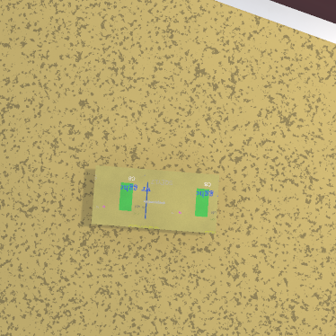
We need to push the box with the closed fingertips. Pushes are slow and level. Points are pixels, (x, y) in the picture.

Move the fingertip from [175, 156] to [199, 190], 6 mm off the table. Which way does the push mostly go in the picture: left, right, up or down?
down

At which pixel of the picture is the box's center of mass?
[153, 200]

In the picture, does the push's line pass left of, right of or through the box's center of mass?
Right of it

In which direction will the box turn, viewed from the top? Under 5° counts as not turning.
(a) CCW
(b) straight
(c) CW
c
